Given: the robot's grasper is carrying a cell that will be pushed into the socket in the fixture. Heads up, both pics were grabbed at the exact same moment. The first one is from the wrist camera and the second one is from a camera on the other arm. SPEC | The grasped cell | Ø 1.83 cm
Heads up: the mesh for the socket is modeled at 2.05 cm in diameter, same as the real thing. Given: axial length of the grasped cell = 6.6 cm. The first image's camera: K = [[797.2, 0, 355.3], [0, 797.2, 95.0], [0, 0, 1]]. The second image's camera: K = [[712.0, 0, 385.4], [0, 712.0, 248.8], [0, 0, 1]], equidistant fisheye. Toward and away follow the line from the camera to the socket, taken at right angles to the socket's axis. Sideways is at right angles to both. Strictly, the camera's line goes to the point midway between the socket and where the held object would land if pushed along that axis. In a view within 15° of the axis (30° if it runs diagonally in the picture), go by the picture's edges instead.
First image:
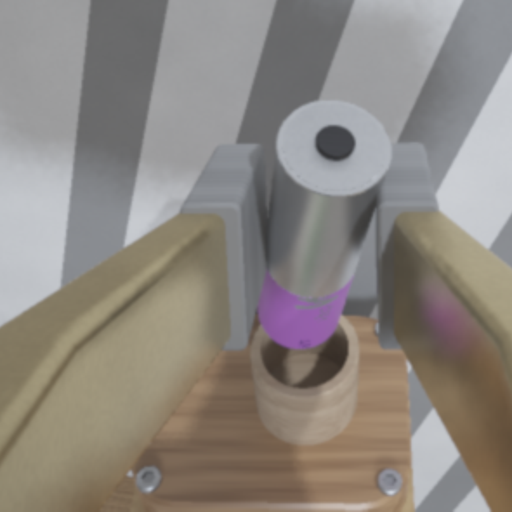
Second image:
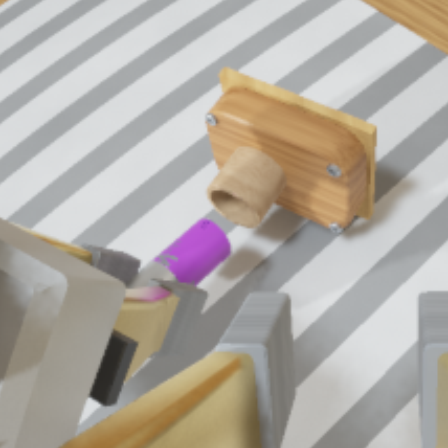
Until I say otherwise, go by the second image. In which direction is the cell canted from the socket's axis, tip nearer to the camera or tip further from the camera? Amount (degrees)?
Further, 8°
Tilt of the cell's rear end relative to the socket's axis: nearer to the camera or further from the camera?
Nearer
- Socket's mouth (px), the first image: (304, 347)
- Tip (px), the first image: (299, 308)
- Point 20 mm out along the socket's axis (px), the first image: (302, 295)
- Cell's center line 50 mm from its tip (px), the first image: (324, 193)
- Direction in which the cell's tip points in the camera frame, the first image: [-0.14, 0.60, 0.78]
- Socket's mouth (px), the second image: (231, 207)
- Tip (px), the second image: (214, 237)
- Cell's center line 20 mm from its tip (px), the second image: (179, 268)
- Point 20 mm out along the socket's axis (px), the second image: (204, 246)
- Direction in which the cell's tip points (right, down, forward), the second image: [0.53, -0.59, 0.60]
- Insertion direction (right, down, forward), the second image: [0.44, -0.77, 0.46]
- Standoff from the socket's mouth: 14.2 mm
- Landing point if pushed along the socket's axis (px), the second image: (234, 209)
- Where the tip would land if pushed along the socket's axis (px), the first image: (301, 344)
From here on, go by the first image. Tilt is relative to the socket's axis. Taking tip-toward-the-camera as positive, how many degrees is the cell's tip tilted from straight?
-13 degrees
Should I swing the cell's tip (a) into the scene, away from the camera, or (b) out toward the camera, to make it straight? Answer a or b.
b
